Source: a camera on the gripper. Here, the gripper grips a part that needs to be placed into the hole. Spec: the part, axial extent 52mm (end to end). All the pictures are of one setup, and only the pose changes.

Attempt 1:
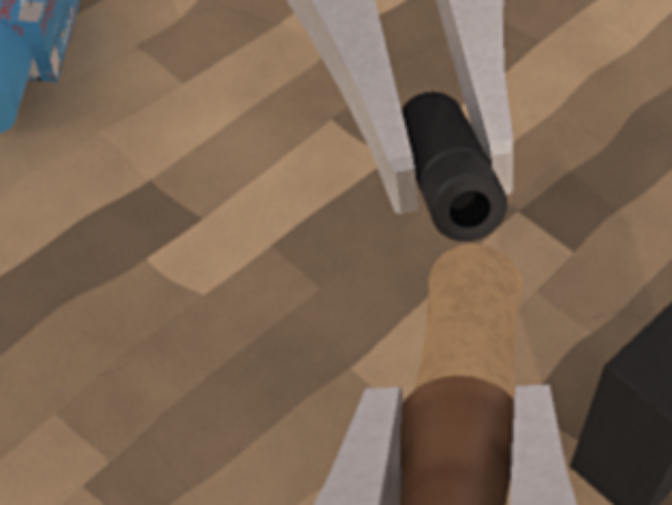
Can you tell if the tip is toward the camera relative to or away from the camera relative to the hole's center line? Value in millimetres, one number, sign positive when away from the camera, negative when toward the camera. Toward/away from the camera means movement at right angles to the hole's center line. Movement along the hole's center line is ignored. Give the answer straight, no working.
-1.7
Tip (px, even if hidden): (478, 258)
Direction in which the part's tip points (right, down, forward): [-0.02, -0.58, 0.82]

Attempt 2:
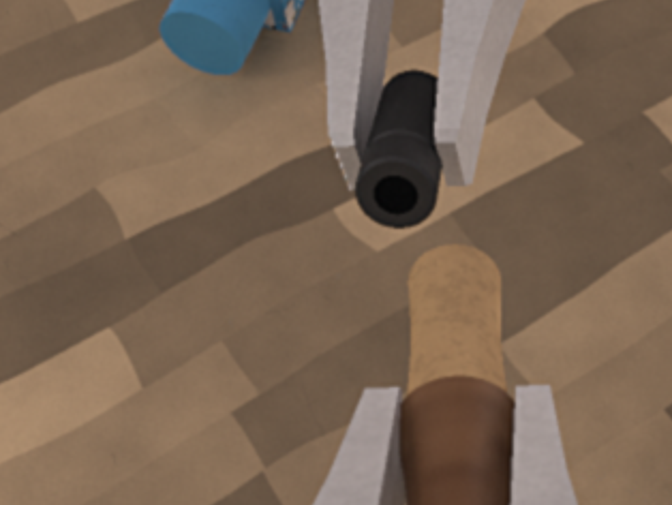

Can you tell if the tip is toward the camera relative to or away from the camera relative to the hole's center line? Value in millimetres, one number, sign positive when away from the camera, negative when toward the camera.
+1.4
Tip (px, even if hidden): (454, 258)
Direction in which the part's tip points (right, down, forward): [-0.10, -0.58, 0.81]

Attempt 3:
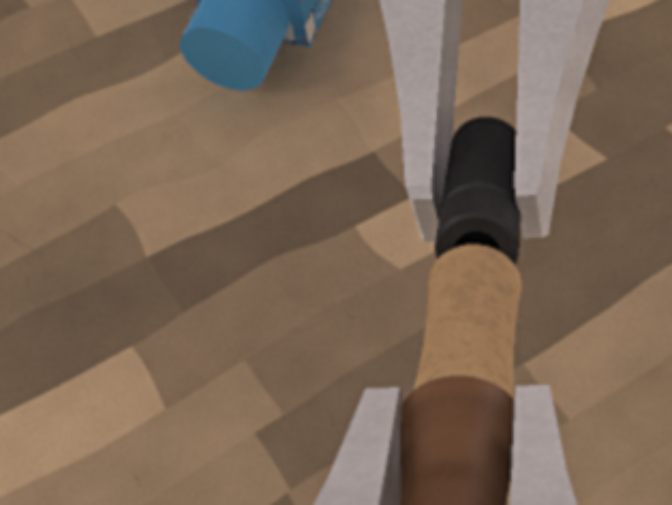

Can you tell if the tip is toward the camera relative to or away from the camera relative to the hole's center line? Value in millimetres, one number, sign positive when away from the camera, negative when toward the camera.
-0.1
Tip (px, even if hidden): (477, 259)
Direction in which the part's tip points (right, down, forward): [-0.02, -0.57, 0.82]

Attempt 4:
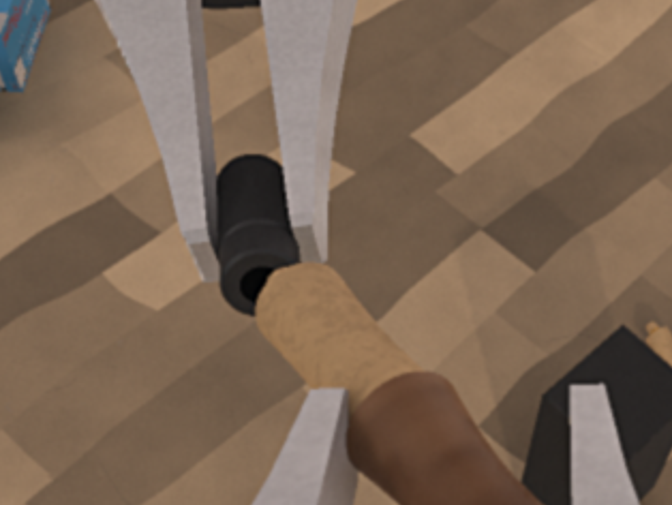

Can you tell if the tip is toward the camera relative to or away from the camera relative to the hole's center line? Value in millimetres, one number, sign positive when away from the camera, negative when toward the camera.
-5.7
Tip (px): (282, 282)
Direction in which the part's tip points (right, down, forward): [-0.56, -0.48, 0.68]

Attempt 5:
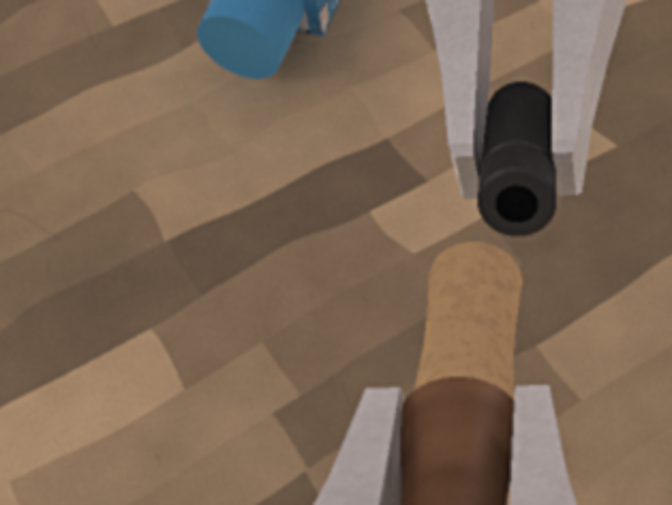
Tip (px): (477, 255)
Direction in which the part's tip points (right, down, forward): [-0.02, -0.59, 0.81]

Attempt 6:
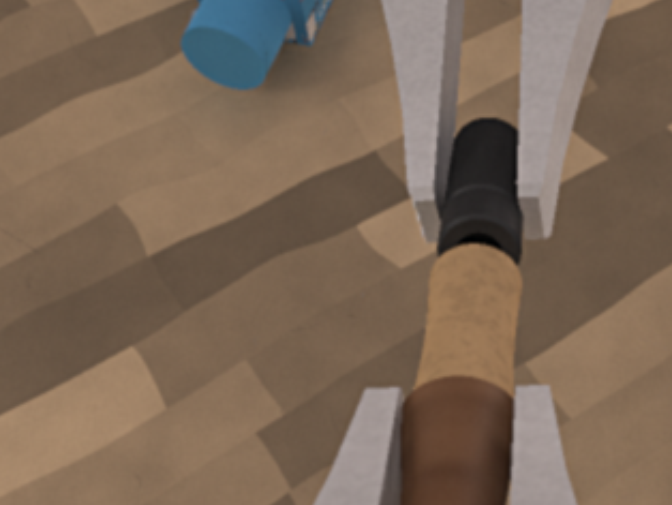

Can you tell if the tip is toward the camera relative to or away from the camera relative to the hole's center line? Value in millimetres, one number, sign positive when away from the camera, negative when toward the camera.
-0.1
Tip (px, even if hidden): (478, 258)
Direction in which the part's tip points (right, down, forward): [-0.02, -0.58, 0.82]

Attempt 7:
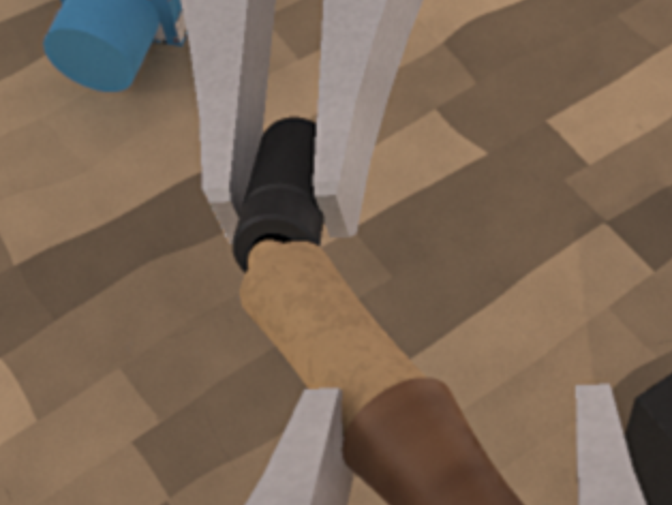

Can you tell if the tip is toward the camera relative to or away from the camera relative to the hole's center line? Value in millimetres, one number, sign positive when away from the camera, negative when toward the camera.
-3.9
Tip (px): (264, 255)
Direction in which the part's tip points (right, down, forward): [-0.58, -0.58, 0.56]

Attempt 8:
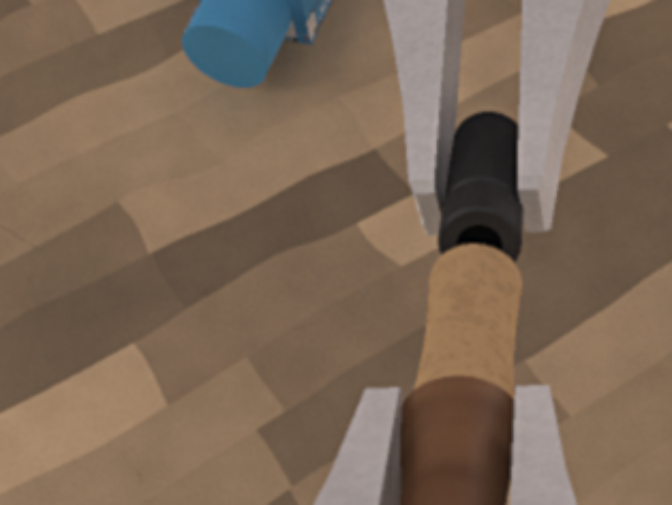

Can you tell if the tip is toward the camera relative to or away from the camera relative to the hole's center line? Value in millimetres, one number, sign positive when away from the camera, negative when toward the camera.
0.0
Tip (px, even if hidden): (478, 258)
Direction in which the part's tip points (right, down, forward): [-0.02, -0.58, 0.82]
